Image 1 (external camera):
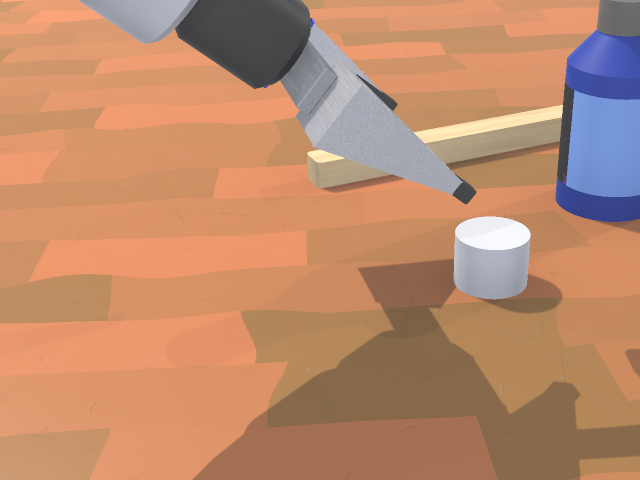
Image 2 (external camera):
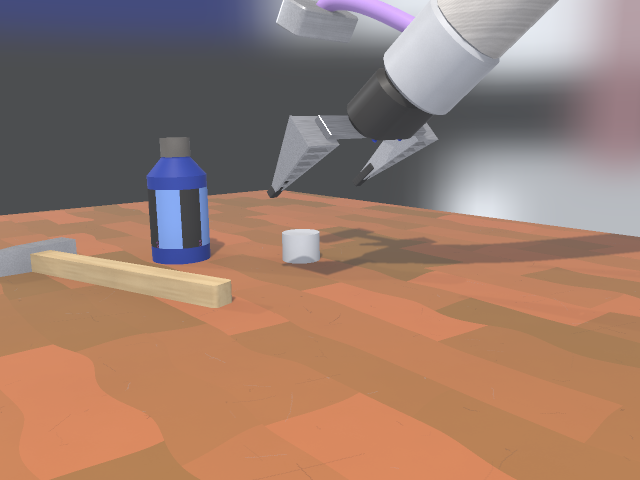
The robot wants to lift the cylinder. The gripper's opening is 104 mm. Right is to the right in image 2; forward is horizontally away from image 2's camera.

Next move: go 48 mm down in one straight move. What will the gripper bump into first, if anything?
Nothing
